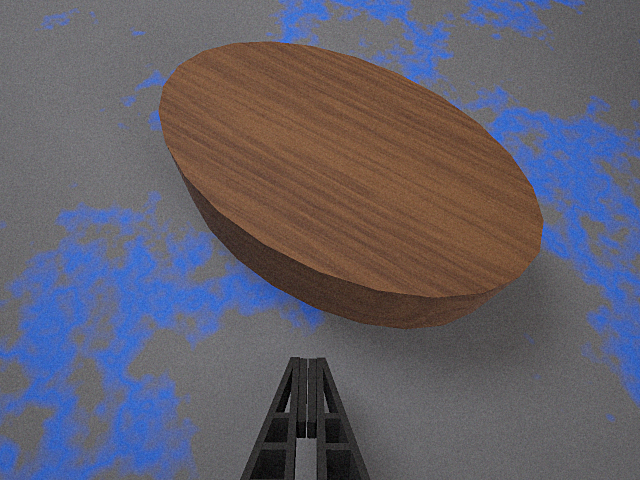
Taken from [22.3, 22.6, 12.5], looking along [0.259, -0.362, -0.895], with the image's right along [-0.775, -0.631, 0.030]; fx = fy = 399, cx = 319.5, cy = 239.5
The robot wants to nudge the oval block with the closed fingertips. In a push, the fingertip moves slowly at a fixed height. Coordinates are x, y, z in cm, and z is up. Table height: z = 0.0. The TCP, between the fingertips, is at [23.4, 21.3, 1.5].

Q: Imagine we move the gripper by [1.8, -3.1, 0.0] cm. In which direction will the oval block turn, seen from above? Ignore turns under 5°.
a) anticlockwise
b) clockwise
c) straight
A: c
